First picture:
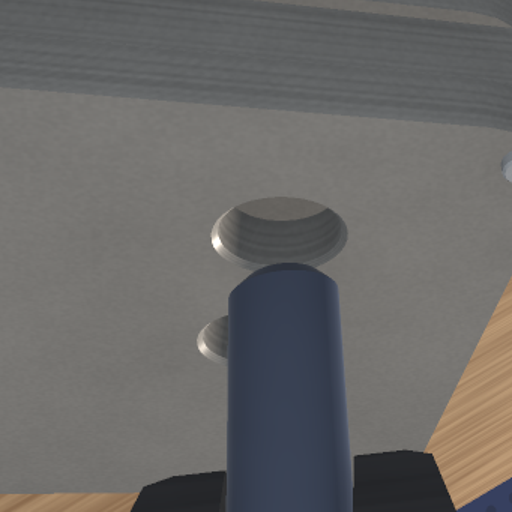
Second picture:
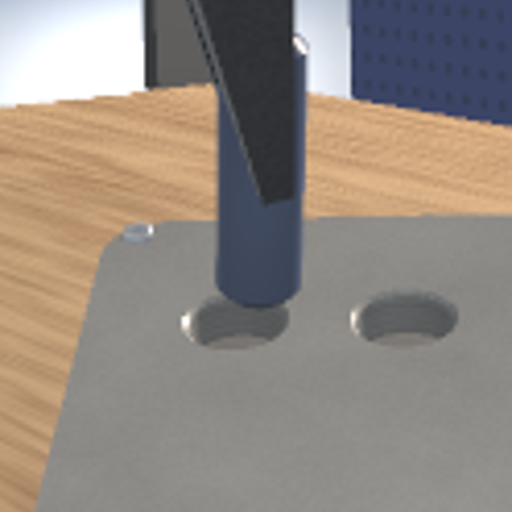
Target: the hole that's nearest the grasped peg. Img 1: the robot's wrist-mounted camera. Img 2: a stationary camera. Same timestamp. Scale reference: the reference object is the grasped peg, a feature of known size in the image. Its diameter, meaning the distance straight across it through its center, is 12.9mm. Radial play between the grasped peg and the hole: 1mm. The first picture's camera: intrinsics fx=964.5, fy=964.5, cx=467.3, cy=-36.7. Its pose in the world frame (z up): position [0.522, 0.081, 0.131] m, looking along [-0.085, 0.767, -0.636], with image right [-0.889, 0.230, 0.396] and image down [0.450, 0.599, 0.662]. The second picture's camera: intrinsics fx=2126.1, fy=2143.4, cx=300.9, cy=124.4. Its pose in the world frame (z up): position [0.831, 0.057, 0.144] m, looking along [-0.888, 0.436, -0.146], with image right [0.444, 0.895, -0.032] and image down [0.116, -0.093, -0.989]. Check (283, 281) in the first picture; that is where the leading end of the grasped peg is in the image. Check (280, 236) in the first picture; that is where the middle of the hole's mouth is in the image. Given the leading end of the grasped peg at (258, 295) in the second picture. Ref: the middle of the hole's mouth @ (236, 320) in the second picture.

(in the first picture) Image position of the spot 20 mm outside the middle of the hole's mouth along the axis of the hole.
(271, 402)
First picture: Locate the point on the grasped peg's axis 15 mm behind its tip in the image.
(287, 409)
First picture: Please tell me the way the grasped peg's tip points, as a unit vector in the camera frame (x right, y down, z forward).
[-0.16, -0.72, 0.68]
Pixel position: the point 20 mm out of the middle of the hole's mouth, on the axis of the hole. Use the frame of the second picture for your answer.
(227, 202)
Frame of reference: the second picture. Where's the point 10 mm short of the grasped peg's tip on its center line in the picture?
(259, 233)
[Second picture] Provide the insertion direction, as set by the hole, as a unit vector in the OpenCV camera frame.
[0.05, 0.89, 0.45]
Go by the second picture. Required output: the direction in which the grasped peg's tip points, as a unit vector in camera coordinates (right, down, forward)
[-0.03, 0.93, 0.38]
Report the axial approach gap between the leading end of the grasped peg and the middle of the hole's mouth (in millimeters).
3.7 mm
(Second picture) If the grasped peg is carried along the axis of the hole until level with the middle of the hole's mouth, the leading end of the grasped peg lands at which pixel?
(259, 316)
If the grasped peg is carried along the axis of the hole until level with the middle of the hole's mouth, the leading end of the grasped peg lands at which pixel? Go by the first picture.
(284, 253)
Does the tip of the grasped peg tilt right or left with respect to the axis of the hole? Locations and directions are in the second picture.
Left
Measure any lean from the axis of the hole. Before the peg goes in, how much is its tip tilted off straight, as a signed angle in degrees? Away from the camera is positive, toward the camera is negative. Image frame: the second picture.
-4°
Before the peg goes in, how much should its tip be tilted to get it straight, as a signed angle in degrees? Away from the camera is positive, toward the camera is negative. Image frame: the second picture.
+4°
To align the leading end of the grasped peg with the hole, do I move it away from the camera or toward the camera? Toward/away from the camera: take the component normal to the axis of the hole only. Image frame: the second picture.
Toward
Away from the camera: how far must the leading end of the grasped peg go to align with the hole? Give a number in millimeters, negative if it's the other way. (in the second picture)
-0.6
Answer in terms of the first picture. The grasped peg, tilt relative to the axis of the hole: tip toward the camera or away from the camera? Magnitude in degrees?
Toward, 5°
